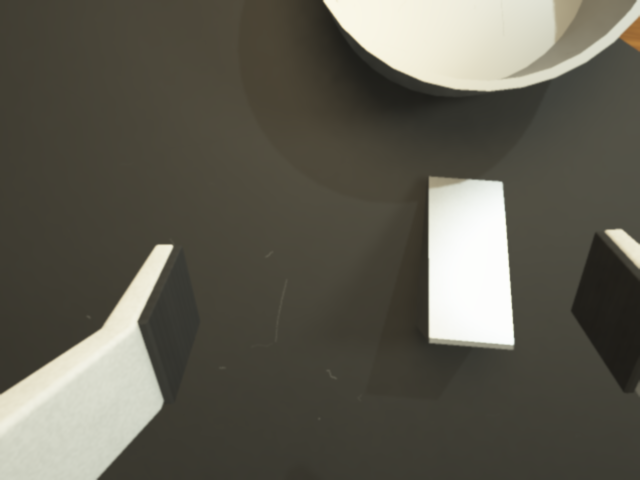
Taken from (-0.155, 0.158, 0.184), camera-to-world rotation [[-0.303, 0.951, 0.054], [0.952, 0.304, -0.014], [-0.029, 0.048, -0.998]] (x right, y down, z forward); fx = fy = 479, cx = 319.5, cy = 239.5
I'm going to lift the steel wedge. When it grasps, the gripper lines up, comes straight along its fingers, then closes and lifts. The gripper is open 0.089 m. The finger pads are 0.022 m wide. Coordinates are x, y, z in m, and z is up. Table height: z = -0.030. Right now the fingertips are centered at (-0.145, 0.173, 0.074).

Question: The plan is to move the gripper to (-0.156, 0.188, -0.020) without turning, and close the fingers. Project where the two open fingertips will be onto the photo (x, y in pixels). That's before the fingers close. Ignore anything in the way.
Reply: (297, 240) and (508, 233)

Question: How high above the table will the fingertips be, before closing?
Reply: 0.010 m

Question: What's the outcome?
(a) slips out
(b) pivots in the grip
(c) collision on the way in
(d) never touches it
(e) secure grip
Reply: e

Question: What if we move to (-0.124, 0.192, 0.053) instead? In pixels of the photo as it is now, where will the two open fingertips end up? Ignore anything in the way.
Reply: (256, 367) and (581, 359)

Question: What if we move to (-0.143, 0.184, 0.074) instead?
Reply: (233, 306) and (623, 295)

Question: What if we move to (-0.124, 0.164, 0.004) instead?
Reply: (208, 303) and (443, 296)

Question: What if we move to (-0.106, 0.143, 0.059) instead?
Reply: (58, 380) and (389, 372)

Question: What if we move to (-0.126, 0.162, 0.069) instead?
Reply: (131, 341) and (497, 331)

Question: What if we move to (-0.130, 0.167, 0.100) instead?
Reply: (90, 373) and (594, 360)

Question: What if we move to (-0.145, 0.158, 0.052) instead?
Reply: (163, 256) and (485, 246)
